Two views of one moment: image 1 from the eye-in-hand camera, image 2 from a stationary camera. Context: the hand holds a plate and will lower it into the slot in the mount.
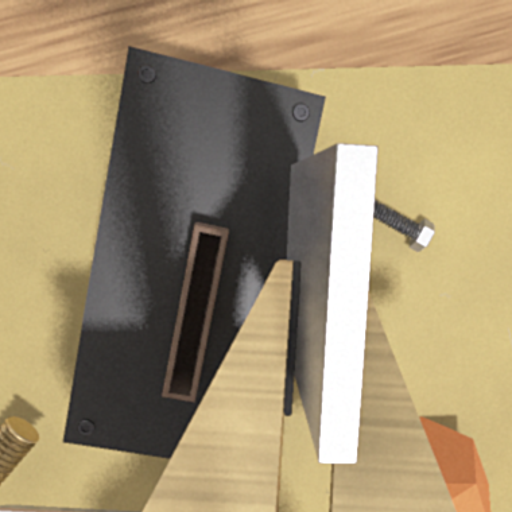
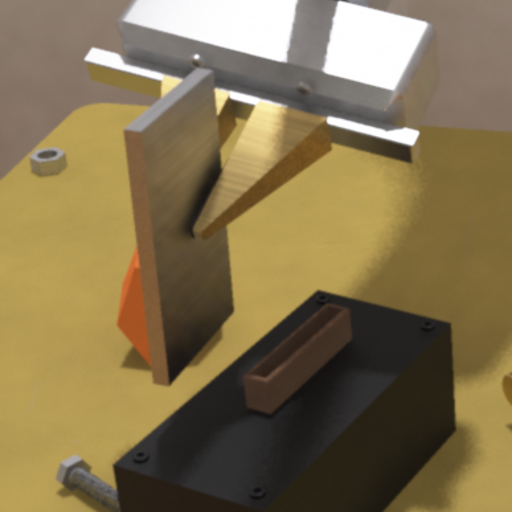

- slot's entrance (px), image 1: [194, 315]
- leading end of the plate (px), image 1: [297, 252]
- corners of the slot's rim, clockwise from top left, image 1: [199, 231], [222, 236], [190, 396], [168, 392]
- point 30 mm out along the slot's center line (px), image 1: [189, 343]
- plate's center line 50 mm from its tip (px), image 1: [320, 279]
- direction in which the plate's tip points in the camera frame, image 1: [-0.10, -0.19, 0.98]
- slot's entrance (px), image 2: [298, 340]
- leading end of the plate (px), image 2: [195, 346]
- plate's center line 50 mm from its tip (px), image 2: [180, 197]
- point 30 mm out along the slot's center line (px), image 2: [289, 254]
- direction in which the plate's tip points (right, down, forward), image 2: [-0.04, 0.88, 0.47]
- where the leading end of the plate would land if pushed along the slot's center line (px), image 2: [196, 359]
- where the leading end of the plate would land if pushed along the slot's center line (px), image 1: [295, 250]
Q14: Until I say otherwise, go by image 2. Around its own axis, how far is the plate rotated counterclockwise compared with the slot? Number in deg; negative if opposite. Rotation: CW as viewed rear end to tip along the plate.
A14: 10
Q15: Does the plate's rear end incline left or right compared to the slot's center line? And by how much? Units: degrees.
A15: right, 1 degree
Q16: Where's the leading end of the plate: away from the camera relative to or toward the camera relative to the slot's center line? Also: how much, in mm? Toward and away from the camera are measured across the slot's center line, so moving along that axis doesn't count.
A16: toward, 3.3 mm
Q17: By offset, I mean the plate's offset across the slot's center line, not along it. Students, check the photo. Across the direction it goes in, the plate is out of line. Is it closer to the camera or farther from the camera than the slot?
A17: Closer
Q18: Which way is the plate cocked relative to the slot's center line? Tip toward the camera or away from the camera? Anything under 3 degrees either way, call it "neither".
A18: neither
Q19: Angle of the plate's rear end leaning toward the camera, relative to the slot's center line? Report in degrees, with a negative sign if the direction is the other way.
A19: 1
